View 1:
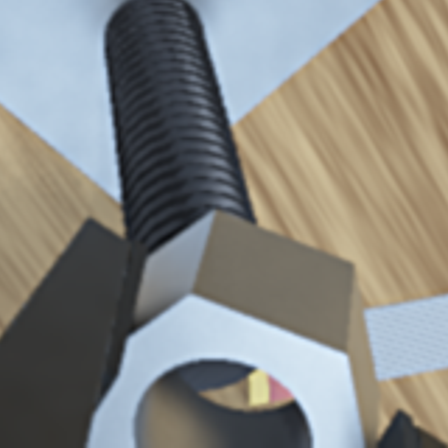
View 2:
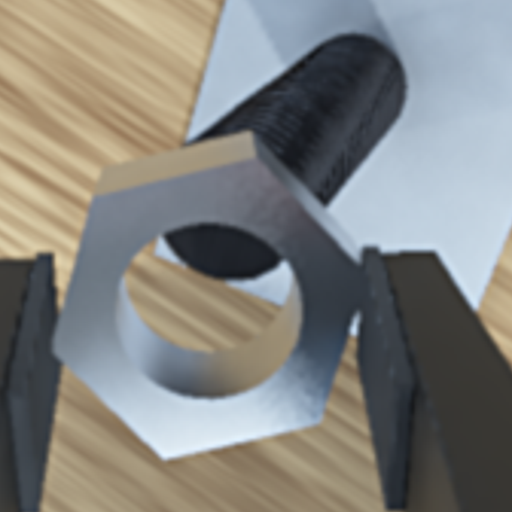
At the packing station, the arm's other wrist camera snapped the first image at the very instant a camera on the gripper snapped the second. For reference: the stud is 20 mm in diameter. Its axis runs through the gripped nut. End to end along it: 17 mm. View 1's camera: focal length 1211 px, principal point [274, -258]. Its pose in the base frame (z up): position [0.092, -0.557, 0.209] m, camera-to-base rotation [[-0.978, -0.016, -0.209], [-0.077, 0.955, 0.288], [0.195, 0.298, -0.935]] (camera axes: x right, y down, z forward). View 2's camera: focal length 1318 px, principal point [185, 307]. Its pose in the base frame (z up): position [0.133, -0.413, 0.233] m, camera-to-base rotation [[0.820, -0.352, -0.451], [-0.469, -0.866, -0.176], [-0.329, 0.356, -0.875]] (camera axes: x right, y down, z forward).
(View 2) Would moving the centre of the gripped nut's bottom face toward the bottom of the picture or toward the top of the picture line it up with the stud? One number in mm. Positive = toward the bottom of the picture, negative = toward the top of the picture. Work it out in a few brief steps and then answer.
Leading end at [207, 272], stud at [223, 212]
Gap along the axis ≈ 6.1 mm
Pushed straight on, it lands at [222, 256]
Its miss has a component of 43.8 px toward the bottom of the picture
Scale that way ≈ 7.41 px/mm
Offset = 43.8 / 7.41 = 5.9 mm
Final answer: -5.9
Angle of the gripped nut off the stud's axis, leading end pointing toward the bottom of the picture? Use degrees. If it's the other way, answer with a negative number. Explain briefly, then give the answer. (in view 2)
Leading end at [207, 272]
10 mm back along its center line: [208, 295]
If it were straight, that would be at [181, 300]
The difference has a component of 6.7 px toward the top of the picture
At about 7.89 px/mm, that's 6.7 / 7.89 = 0.8 mm
Its rear end leans asin(0.8 / 10) = 5° that way, so its leading end points toward the bottom of the picture
Final answer: 5
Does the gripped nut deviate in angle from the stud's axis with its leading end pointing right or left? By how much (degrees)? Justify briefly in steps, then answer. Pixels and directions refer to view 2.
Leading end at [207, 272]
10 mm back along its center line: [208, 295]
If it were straight, that would be at [181, 300]
The difference has a component of 25.7 px right
At about 8.1 px/mm, that's 25.7 / 8.1 = 3.2 mm
Its rear end leans asin(3.2 / 10) = 19° that way, so its leading end points left
Final answer: 19° left
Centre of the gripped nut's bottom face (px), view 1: [244, 338]
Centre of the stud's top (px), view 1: [211, 337]
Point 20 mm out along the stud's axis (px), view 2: [169, 264]
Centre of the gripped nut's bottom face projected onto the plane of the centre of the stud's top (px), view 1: [236, 303]
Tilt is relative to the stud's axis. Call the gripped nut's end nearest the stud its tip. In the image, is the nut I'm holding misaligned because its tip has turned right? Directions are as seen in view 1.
Yes
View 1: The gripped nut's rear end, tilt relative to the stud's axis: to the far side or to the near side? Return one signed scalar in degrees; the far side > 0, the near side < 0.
-9
